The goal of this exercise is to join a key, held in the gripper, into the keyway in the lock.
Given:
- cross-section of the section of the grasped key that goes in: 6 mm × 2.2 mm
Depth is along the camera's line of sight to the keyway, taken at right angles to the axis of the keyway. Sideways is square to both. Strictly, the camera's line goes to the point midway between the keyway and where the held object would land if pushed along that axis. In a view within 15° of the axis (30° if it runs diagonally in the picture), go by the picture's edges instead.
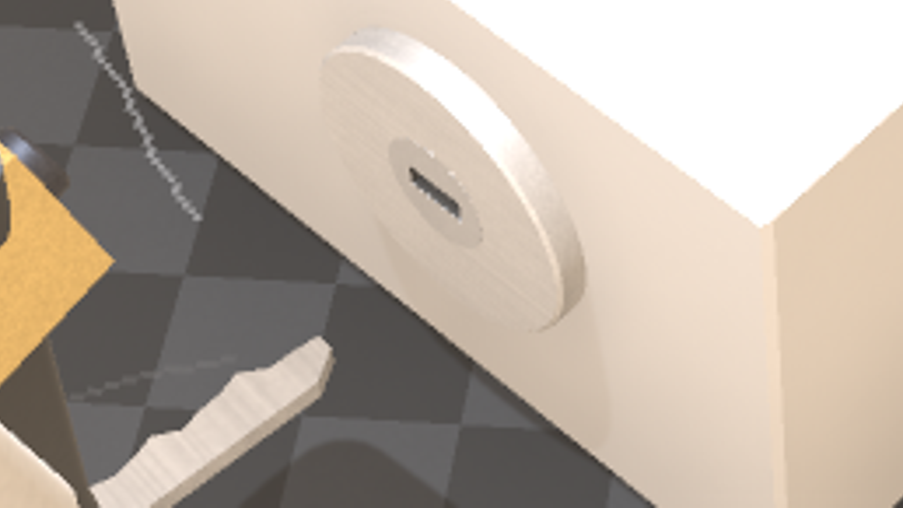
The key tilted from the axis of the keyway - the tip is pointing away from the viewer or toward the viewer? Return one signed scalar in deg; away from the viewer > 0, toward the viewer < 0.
-3
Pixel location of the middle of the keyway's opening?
(435, 193)
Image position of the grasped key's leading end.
(326, 348)
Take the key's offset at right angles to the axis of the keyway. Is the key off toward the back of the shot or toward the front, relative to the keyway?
Toward the back
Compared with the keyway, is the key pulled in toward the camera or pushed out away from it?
Pushed out
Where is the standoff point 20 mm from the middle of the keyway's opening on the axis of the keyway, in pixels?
(258, 338)
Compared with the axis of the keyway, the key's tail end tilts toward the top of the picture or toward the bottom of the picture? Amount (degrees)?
4° up
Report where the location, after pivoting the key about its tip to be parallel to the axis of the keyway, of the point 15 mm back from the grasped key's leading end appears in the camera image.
(194, 459)
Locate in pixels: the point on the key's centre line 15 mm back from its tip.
(185, 451)
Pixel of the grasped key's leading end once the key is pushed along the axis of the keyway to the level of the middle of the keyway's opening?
(422, 268)
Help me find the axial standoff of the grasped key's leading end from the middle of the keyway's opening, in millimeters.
11.4
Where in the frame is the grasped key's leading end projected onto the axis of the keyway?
(336, 274)
